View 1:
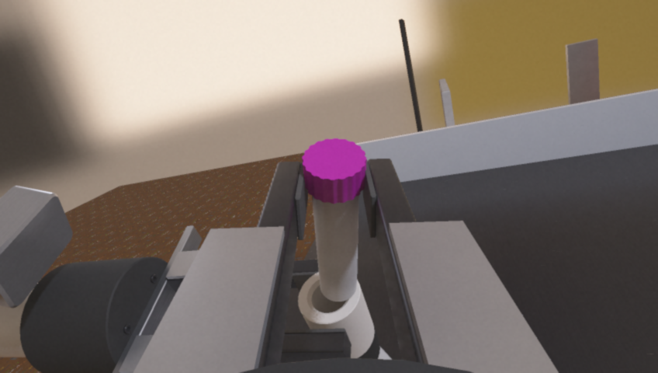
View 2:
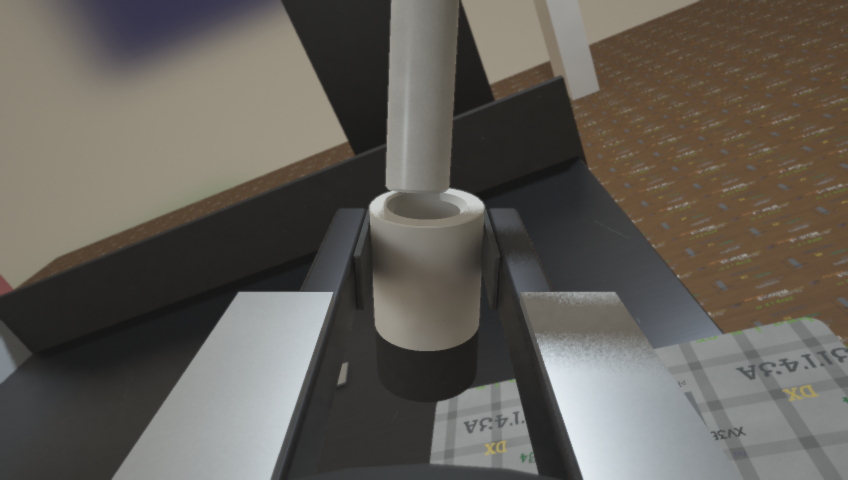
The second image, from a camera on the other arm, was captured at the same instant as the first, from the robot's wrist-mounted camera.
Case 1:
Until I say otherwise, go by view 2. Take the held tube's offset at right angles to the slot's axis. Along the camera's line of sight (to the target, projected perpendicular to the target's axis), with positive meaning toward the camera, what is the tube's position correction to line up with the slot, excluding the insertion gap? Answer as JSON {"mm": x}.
{"mm": 5.7}
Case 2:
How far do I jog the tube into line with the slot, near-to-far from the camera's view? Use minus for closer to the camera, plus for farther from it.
-5.7 mm
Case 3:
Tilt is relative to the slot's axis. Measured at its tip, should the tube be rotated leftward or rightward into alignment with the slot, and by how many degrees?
Rightward, 3°
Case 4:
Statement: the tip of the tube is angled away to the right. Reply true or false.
false
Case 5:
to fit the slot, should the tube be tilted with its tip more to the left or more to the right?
right
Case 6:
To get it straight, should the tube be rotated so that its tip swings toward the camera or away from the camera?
Away from the camera
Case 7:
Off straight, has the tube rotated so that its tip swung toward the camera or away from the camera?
Toward the camera
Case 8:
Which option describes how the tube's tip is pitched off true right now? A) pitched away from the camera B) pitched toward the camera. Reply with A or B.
B
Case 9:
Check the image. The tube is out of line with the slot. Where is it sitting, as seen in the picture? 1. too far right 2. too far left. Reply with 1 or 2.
2
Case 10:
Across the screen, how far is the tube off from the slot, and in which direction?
2.9 mm to the left
